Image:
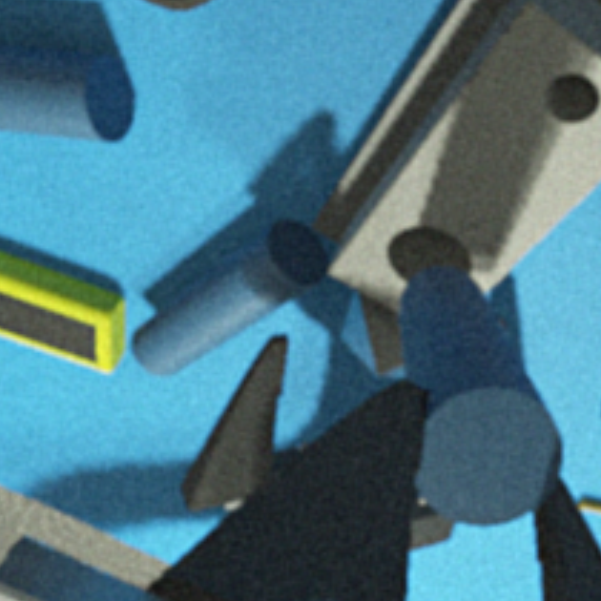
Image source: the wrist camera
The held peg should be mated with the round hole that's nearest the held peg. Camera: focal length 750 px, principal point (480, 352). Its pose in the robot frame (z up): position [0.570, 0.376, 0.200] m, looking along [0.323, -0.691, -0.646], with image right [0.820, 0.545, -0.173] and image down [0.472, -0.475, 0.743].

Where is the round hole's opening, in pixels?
(429, 260)

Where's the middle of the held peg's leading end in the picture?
(442, 308)

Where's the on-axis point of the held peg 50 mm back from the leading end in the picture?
(459, 363)

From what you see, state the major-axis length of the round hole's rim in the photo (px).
88 px

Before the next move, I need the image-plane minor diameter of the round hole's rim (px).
63 px

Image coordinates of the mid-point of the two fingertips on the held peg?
(480, 434)

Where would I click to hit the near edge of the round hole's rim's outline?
(438, 228)

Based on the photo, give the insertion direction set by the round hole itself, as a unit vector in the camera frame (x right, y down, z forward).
[0.17, -0.74, 0.65]

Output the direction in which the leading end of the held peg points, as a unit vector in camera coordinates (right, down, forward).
[-0.13, -0.31, 0.94]

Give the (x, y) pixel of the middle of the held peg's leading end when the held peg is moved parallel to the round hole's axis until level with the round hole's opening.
(452, 275)

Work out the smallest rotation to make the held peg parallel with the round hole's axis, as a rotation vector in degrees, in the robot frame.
[35, 3, 0]

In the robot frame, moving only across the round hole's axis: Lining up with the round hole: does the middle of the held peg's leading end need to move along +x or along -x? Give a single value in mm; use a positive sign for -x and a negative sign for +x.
8.6

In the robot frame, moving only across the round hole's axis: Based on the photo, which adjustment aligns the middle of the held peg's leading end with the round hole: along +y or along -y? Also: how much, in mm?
+y, 0.2 mm

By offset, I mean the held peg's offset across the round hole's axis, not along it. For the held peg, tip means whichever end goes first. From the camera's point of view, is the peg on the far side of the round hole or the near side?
The far side

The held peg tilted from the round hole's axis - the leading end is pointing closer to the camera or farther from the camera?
farther

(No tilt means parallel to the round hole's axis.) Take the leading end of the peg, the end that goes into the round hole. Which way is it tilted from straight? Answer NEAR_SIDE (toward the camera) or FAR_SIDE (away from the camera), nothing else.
FAR_SIDE

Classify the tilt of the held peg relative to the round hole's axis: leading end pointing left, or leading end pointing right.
left
